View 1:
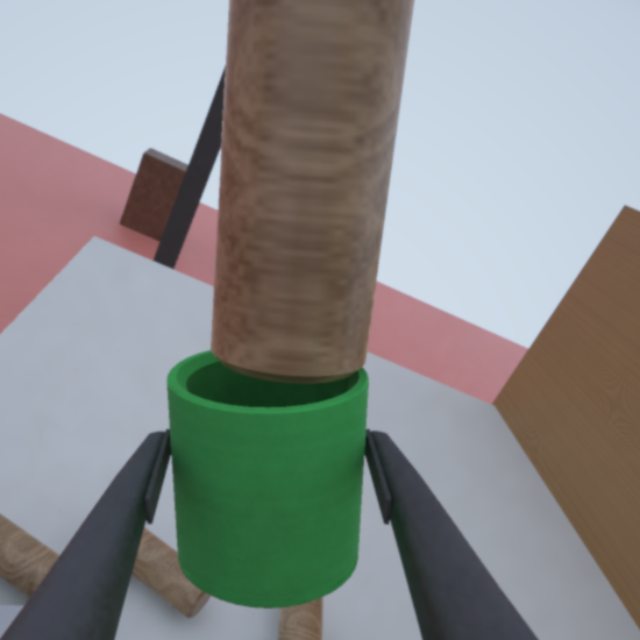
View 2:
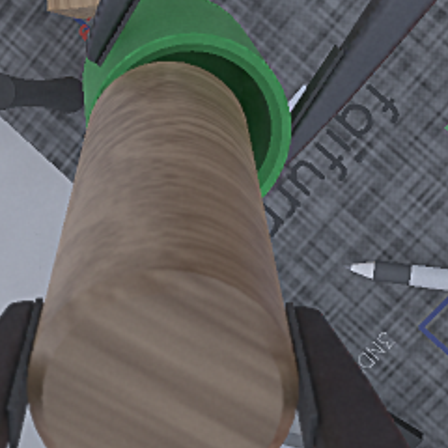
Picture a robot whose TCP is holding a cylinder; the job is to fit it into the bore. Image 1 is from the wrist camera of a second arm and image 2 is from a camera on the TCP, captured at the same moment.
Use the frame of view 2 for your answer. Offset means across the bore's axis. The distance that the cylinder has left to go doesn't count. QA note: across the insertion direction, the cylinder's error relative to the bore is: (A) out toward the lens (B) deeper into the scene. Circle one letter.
A
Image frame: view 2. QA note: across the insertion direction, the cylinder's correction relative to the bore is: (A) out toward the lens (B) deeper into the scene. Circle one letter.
B
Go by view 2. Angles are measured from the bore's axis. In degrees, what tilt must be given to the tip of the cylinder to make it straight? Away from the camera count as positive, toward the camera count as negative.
-2°
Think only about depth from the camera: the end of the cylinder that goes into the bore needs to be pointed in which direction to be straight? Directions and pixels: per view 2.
Toward the camera
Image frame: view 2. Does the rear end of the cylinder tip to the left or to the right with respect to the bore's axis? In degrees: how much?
Left, 5 deg
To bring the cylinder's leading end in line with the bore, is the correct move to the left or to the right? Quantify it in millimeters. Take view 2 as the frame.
Right, 4 mm
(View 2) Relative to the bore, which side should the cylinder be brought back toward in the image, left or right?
Right
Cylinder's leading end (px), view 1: (287,362)
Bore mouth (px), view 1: (267,372)
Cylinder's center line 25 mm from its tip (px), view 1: (299,234)
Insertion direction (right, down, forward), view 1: [0.01, 0.92, 0.40]
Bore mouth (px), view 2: (190,136)
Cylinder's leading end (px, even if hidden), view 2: (167,138)
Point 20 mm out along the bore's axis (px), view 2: (202,170)
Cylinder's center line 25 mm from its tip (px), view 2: (166,182)
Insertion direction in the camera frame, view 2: [-0.07, -0.42, 0.91]
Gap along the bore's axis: 1 mm
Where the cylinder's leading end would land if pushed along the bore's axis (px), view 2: (166,136)
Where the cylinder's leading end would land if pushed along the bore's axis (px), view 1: (287,368)
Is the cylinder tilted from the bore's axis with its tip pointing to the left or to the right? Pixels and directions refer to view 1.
Left
